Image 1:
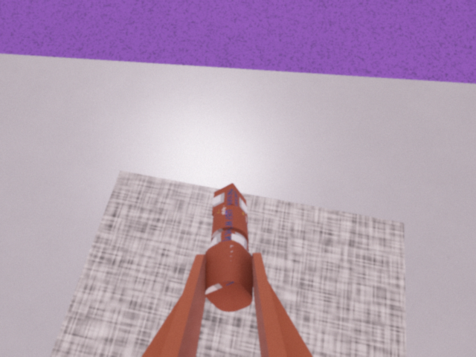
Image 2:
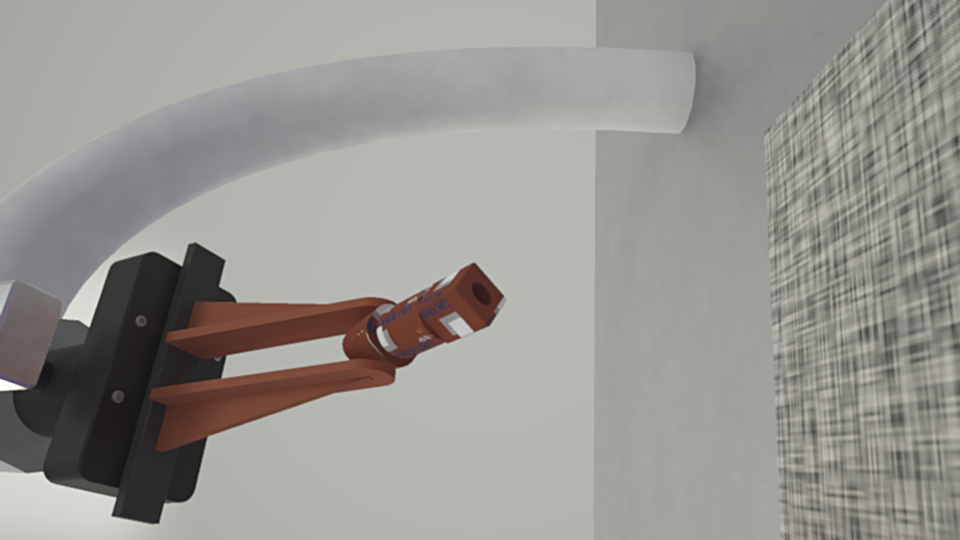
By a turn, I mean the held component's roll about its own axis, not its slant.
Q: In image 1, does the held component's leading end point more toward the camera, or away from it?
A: Away

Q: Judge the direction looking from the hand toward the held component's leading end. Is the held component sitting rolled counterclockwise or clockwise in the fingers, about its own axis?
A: Counterclockwise

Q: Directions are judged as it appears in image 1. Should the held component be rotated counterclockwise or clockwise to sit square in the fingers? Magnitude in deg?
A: Clockwise, 30°

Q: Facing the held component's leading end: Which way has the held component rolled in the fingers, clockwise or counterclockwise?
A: Clockwise
